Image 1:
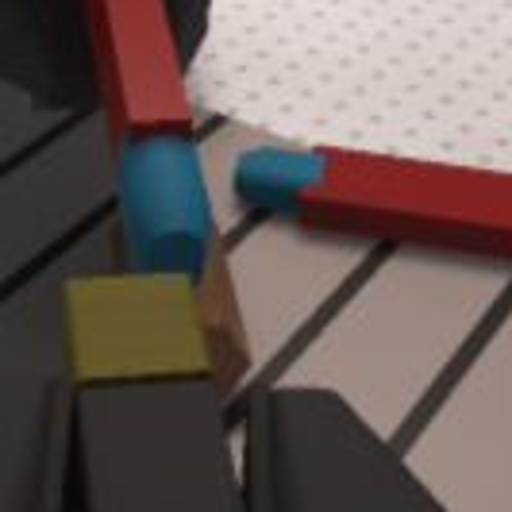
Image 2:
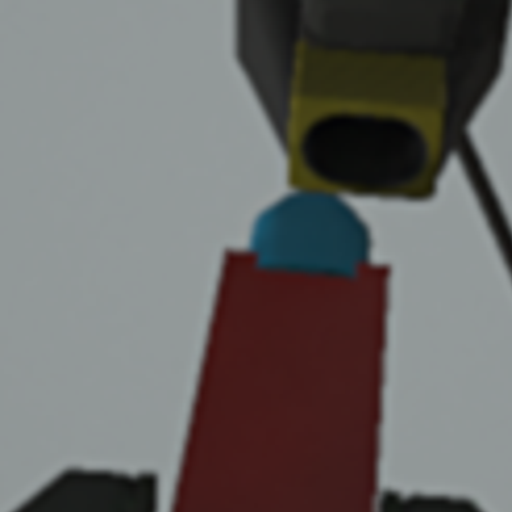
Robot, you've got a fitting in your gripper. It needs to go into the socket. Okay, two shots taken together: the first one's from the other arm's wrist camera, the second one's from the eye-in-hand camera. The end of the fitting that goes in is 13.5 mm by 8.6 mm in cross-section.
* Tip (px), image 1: (176, 264)
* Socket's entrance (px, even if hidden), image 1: (125, 339)
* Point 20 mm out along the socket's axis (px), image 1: (105, 216)
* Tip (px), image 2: (314, 213)
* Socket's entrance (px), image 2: (364, 151)
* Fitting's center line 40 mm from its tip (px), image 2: (282, 458)
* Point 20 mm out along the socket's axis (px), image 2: (360, 254)
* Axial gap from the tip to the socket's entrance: 5 mm
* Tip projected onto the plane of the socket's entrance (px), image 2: (316, 189)
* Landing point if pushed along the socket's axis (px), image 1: (183, 297)
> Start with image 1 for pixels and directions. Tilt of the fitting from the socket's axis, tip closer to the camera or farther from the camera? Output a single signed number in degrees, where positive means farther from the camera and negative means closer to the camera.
1
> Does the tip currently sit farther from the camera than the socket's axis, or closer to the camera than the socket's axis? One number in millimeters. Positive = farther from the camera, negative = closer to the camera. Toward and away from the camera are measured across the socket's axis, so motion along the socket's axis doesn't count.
-4
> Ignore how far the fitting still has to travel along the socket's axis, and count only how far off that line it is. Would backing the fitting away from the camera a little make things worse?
No
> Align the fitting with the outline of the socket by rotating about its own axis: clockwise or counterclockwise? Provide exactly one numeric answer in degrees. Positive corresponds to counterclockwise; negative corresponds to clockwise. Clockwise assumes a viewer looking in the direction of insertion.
1
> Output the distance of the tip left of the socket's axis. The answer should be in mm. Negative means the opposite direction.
-7
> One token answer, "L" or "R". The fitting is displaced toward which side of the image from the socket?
R
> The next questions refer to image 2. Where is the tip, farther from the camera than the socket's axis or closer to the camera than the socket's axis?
Farther
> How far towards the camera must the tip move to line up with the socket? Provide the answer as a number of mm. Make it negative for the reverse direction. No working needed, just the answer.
6
